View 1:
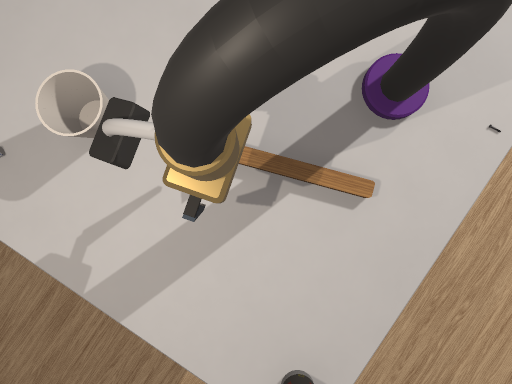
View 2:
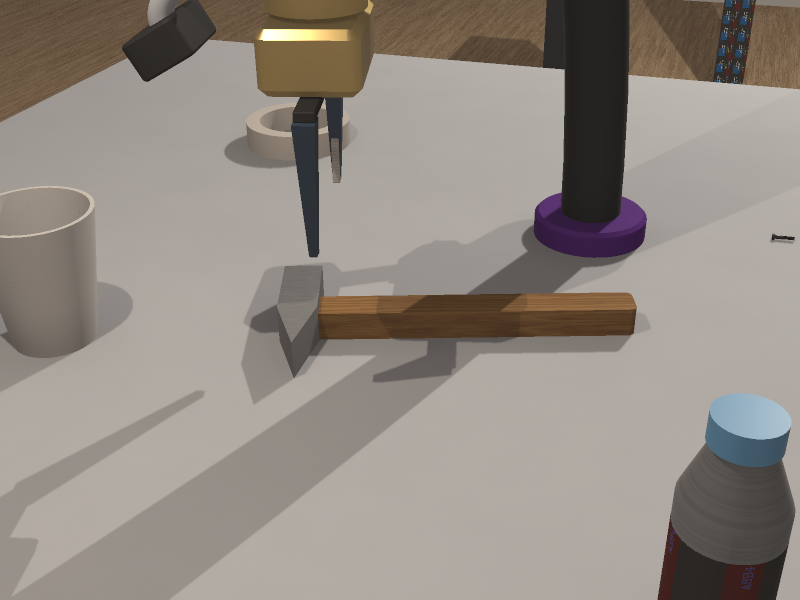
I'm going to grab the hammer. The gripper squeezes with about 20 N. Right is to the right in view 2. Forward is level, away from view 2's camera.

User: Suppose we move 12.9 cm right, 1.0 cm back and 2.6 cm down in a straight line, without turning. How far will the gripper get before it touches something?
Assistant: All the way
